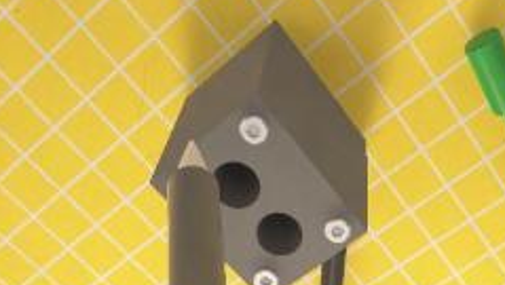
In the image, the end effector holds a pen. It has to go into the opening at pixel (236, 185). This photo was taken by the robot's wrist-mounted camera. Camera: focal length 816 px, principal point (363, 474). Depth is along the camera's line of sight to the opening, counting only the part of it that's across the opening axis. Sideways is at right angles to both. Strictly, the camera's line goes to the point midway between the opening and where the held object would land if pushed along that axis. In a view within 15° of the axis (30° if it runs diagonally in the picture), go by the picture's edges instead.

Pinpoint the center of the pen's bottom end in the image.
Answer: (191, 142)
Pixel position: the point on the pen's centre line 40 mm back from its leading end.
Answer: (195, 249)
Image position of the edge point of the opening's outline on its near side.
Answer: (243, 163)
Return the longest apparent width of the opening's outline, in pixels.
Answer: 51 px
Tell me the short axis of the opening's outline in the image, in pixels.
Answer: 45 px
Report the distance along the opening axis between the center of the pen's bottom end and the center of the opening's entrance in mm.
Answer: 6.9 mm
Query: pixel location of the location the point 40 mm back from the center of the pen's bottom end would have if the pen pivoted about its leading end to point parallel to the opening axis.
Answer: (160, 225)
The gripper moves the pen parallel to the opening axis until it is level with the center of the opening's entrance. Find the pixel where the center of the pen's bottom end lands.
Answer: (196, 130)
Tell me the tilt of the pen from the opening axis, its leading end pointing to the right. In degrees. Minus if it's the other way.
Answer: -11
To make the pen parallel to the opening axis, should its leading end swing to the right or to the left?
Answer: right
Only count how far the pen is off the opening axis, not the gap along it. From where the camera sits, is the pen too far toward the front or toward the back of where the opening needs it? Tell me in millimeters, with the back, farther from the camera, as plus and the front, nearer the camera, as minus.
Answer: -9.1 mm
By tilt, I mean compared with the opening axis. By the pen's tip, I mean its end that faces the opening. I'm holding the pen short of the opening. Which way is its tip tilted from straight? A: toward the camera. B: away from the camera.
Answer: A
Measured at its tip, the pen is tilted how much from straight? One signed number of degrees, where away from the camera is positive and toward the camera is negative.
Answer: -4°
